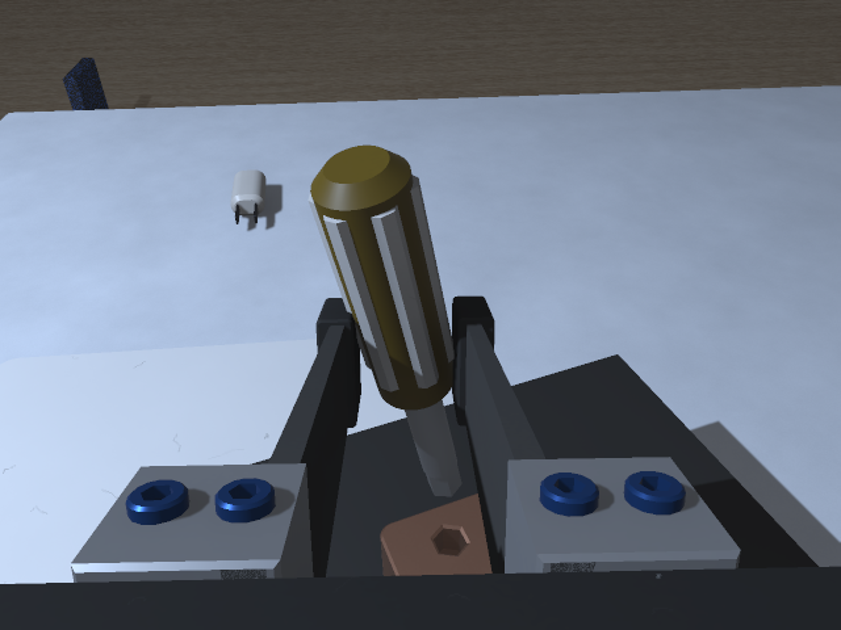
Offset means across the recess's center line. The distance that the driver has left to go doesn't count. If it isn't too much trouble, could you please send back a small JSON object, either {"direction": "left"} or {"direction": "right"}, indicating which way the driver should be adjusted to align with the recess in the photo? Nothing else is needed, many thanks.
{"direction": "right"}

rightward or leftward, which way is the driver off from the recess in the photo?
leftward

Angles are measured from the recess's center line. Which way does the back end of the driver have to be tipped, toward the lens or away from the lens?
Away from the lens

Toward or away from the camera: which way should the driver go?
Toward the camera

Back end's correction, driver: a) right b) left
a

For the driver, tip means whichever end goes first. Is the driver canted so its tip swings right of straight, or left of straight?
Right
